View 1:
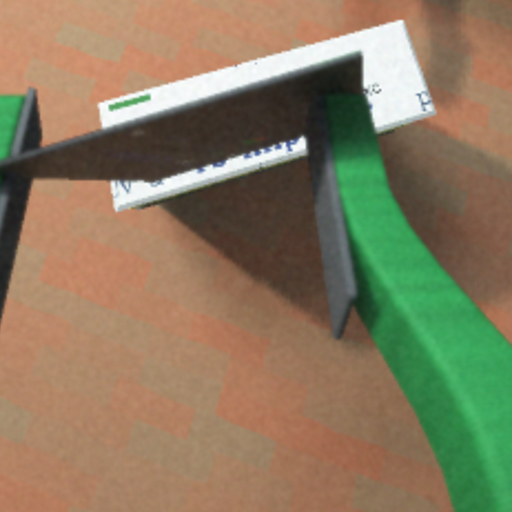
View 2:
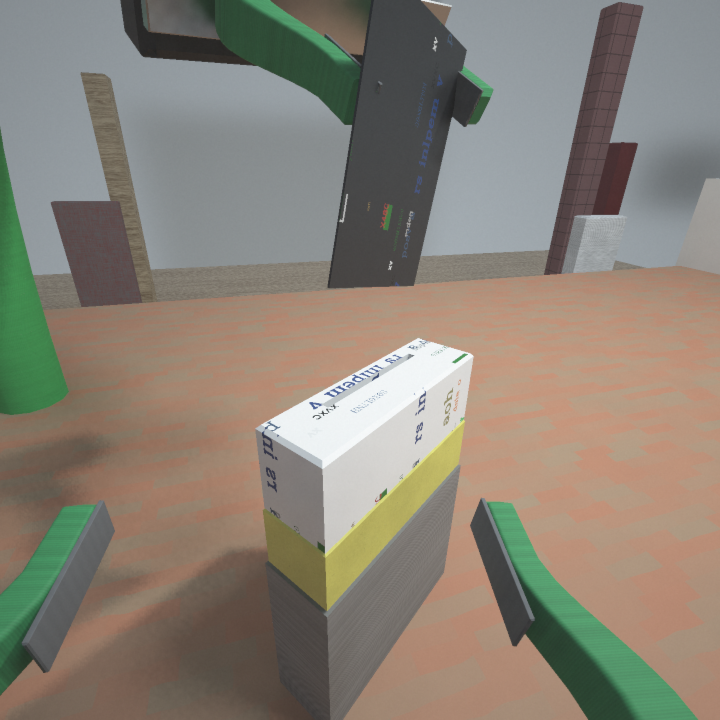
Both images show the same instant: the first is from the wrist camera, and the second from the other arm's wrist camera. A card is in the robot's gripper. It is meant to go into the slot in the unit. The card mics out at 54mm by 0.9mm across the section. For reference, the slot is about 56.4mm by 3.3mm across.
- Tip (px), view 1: (259,148)
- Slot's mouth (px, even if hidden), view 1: (270,129)
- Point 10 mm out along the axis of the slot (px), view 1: (272,127)
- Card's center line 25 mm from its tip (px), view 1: (242,141)
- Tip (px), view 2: (376,286)
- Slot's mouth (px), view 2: (373,377)
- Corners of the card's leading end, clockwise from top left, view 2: (329,287), (410,285), (412,286), (331,288)
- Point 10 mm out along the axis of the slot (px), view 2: (374,354)
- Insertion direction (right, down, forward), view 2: [-0.02, 0.90, 0.43]
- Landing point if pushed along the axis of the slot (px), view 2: (373,367)
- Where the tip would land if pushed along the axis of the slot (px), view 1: (253,153)
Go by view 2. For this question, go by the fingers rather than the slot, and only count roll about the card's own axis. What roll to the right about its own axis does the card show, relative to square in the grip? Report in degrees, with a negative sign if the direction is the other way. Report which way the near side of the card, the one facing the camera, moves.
14
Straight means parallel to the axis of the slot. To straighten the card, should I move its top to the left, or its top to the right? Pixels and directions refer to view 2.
Top to the left
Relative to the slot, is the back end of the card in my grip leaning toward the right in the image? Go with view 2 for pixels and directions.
Yes
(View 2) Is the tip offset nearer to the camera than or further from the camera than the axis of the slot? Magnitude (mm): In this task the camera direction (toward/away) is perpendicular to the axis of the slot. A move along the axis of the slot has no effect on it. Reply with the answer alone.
8 mm further
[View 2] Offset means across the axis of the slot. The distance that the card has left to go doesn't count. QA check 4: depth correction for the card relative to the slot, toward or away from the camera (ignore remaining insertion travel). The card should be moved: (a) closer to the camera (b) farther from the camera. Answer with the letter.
a
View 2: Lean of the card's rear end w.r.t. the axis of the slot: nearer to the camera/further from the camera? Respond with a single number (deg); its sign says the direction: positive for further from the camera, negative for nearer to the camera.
7
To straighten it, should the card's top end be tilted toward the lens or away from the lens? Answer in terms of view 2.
Toward the lens, 7 degrees.
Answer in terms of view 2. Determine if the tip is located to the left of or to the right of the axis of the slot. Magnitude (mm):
0 mm
